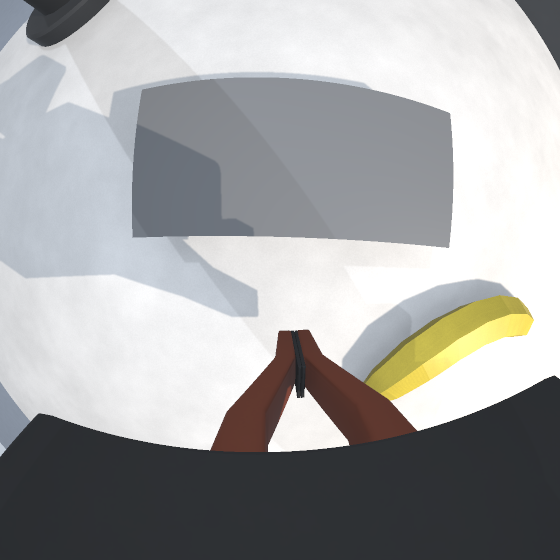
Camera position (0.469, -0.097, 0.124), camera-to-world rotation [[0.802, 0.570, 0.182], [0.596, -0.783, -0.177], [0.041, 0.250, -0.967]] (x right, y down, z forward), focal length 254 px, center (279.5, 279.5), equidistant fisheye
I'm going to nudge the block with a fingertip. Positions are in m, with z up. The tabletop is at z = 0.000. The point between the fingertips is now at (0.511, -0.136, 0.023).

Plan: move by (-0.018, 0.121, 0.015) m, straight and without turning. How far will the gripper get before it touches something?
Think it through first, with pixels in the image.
Path of the gripper's tip: (293, 344) to (435, 105)
Height above the table: 0.023 m to 0.038 m
After 0.047 m, a finger hits the block at (372, 239).
Answer: About 0.047 m
